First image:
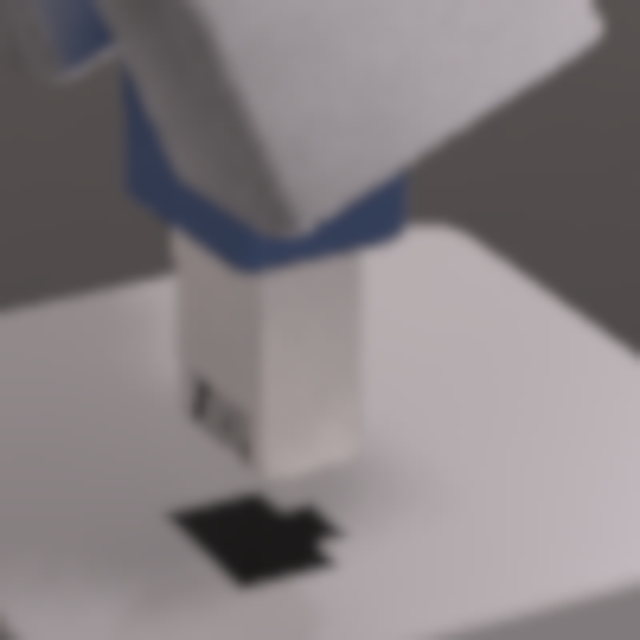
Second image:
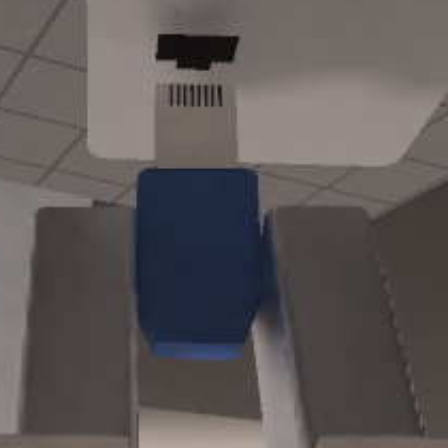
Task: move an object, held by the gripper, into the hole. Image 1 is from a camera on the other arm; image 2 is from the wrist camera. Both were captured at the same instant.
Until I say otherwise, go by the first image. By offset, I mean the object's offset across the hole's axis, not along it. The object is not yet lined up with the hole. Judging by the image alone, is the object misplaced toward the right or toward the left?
Toward the right
